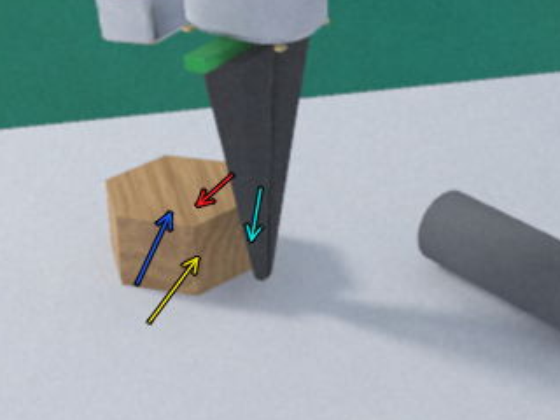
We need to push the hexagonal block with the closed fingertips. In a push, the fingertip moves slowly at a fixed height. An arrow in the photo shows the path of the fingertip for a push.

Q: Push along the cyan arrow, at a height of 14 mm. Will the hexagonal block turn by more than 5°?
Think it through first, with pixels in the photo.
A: The push goes from (260, 188) to (251, 240).
In the photo, it goes mostly down.
The center of mass is at (181, 222). Projected to the push's height, it's at (181, 231).
The push's line passes right of the center of mass.
Pushing down, right of the center of mass, turns it clockwise.
Answer: Yes
